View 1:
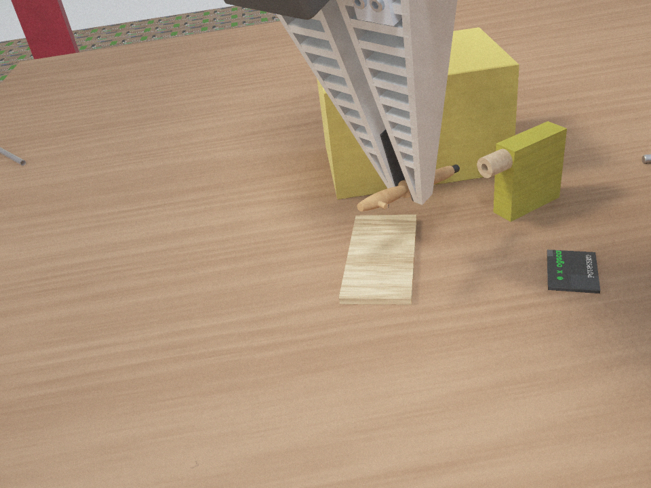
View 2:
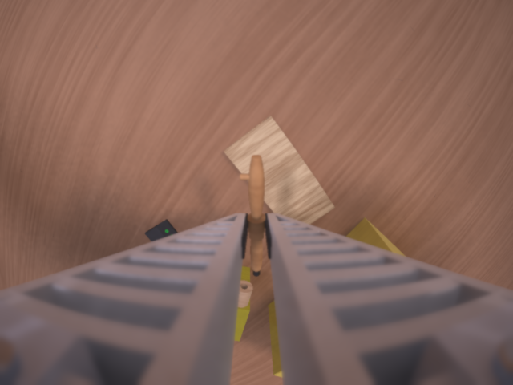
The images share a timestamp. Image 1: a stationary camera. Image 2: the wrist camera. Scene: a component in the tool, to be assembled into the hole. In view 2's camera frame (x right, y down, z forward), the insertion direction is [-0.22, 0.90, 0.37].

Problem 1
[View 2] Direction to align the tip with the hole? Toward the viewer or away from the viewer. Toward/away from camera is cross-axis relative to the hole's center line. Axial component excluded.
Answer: away
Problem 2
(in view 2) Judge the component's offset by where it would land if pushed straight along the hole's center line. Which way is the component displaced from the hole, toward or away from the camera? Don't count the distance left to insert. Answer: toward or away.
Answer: toward
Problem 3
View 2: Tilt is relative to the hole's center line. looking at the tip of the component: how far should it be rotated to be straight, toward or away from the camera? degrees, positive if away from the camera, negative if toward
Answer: -13°
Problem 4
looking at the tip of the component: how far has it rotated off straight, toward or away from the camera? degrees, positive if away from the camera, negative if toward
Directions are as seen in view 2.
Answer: +13°
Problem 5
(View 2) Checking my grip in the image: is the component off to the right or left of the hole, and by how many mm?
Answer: Right, 5 mm
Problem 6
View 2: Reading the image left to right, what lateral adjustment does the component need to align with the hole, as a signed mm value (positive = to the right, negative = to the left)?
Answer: -5 mm
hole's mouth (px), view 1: (484, 167)
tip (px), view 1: (456, 168)
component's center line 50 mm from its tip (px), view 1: (396, 192)
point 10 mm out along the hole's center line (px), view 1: (470, 174)
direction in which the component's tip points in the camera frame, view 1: [0.72, -0.32, 0.62]
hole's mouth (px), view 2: (244, 286)
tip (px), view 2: (256, 273)
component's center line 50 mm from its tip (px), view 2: (256, 206)
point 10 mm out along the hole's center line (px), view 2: (247, 275)
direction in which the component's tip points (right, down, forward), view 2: [0.00, 0.84, 0.55]
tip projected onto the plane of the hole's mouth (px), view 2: (251, 291)
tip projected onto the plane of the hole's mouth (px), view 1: (478, 158)
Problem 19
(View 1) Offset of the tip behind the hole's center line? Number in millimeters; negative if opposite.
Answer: 1
